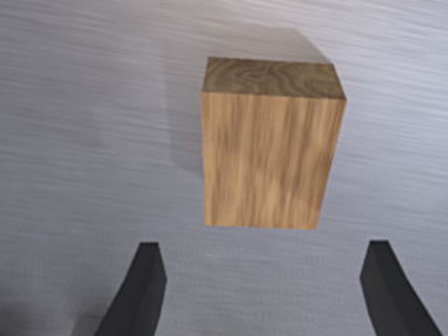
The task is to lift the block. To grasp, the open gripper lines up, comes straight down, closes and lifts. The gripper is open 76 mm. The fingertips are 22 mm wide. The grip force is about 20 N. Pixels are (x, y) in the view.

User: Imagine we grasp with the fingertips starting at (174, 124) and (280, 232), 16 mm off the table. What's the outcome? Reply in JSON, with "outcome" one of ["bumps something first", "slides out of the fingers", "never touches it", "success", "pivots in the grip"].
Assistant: {"outcome": "slides out of the fingers"}
